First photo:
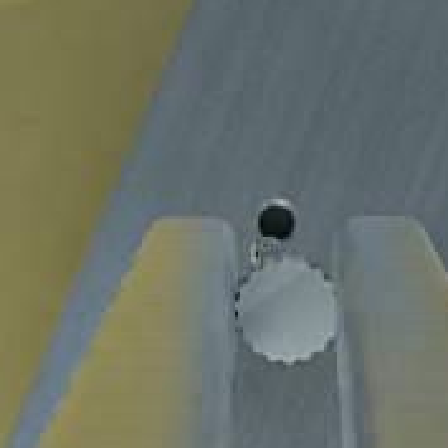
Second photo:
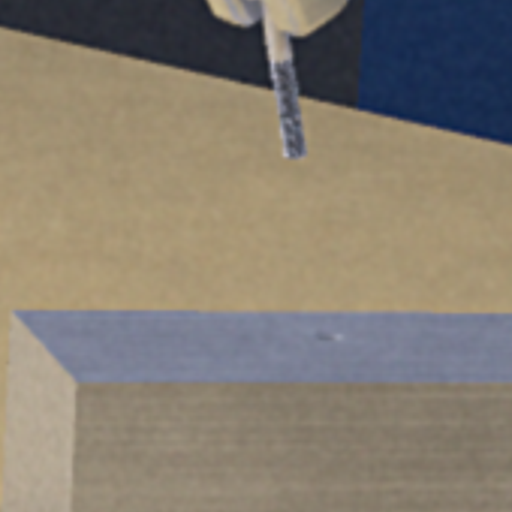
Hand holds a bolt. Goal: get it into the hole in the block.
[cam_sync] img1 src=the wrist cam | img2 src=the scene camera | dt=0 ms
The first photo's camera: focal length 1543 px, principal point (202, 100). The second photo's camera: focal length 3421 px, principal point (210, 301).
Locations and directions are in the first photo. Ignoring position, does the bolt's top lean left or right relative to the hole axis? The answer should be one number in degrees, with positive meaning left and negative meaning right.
-4
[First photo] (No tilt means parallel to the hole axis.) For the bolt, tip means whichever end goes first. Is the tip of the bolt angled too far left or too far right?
Too far left
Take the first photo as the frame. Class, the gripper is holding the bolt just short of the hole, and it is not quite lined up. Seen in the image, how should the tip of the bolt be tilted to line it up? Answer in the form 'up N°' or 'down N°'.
down 17°
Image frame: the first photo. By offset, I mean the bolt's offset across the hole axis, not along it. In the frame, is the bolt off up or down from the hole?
down
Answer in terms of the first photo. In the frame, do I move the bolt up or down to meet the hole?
up
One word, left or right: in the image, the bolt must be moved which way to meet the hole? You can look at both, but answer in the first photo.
right
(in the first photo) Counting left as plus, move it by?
-0.6 mm
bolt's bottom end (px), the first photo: (267, 252)
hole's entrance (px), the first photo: (276, 222)
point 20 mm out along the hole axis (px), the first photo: (274, 185)
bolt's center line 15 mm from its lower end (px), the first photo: (278, 283)
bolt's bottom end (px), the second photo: (296, 155)
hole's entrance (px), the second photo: (328, 336)
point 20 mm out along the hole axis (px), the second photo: (337, 189)
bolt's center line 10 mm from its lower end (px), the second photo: (284, 84)
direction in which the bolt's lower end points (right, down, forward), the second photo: [0.16, 0.90, 0.40]
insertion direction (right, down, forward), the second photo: [-0.05, 0.98, 0.19]
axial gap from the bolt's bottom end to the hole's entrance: 24.7 mm
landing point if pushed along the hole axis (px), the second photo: (285, 339)
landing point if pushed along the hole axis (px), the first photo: (270, 288)
